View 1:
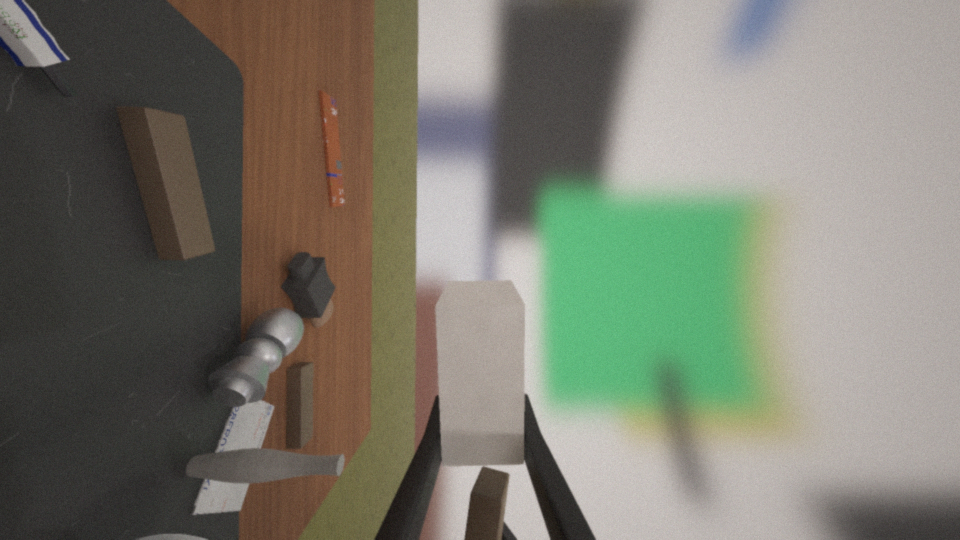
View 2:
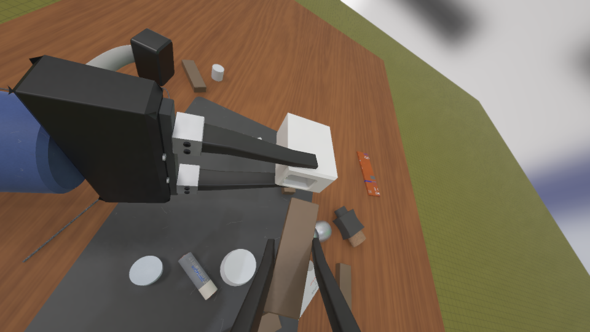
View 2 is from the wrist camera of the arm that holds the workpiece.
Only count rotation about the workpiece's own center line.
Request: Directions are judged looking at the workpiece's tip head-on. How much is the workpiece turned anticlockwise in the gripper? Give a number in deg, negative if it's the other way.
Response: 10
